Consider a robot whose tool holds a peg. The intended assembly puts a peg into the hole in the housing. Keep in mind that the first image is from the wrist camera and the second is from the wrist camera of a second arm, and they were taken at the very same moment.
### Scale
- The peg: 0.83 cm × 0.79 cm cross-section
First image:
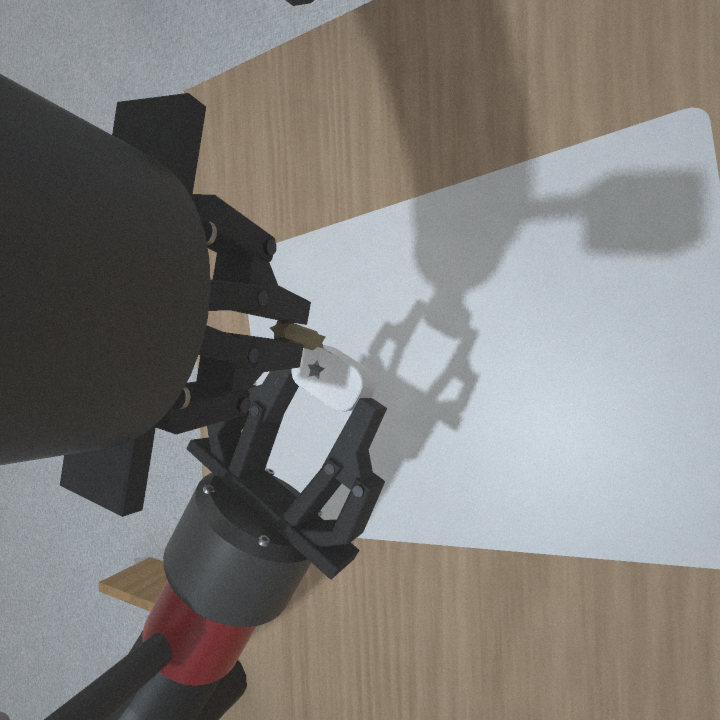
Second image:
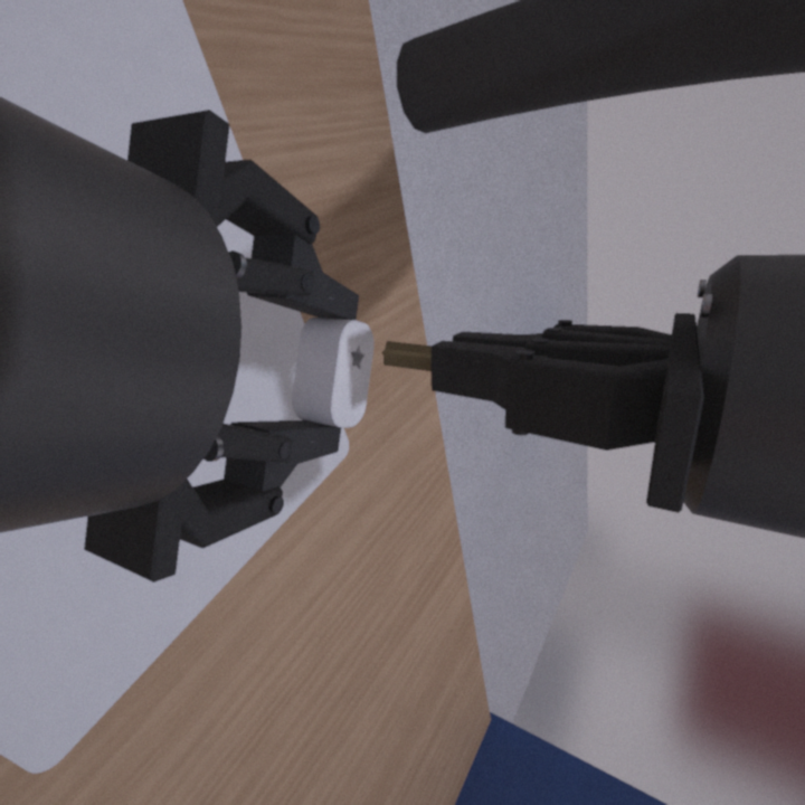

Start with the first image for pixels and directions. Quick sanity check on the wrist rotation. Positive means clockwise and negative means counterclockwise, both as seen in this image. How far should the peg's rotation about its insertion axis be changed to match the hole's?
19.4°
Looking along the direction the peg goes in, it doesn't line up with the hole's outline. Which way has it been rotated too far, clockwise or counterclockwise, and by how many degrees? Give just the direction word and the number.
counterclockwise 19.4
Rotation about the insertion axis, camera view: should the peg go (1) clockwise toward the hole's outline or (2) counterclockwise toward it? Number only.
1
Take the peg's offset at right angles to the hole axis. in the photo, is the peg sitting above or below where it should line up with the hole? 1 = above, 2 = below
1
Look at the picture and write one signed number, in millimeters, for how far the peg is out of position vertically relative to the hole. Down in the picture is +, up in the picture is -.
-12.1 mm
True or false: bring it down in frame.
True
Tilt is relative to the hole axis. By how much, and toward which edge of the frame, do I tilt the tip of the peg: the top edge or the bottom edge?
2.4° toward the top edge
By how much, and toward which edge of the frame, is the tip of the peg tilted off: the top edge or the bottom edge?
2.4° toward the bottom edge
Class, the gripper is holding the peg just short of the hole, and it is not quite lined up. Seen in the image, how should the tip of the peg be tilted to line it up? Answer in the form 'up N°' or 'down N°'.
up 2.4°
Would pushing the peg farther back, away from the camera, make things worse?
No
